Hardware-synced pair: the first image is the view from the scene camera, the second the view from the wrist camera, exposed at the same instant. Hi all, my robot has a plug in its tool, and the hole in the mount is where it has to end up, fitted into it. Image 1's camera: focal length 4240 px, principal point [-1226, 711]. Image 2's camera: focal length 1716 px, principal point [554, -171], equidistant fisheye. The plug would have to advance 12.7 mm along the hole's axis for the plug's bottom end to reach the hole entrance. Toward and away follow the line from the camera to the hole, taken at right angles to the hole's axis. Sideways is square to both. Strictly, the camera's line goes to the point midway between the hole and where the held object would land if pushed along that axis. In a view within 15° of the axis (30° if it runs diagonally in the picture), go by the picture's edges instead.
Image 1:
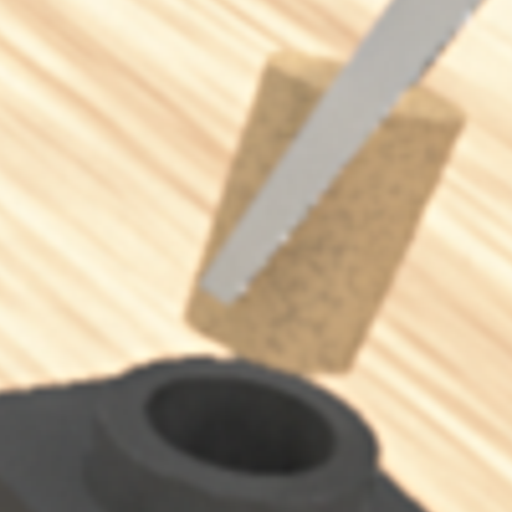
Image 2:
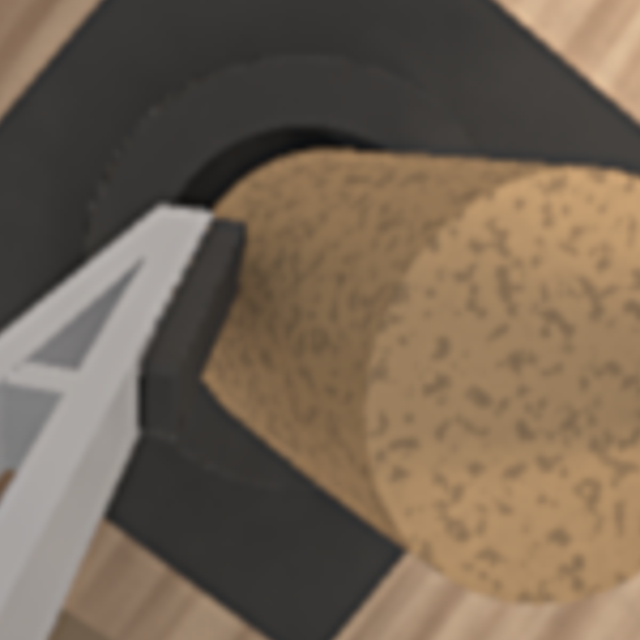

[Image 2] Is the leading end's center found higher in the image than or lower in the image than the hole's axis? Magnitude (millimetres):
lower, 0.3 mm
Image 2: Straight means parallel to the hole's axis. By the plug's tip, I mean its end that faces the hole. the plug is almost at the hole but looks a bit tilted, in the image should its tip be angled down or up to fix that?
its tip should be angled down.
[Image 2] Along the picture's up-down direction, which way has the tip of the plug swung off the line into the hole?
Upward
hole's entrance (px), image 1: [240, 424]
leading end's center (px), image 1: [266, 343]
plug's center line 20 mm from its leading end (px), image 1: [322, 199]
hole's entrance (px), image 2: [306, 275]
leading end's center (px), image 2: [325, 298]
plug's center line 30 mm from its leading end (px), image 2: [524, 373]
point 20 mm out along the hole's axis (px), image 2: [339, 306]
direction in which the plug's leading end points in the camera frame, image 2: [-0.51, 0.09, 0.86]
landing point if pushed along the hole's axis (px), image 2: [305, 279]
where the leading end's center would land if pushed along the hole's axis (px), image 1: [242, 425]
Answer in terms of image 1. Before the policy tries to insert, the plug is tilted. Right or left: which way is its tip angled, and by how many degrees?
Left, 5 degrees
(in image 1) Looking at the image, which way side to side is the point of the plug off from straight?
Left
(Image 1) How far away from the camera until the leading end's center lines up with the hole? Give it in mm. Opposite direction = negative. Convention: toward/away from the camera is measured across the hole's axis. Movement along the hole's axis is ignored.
0.1
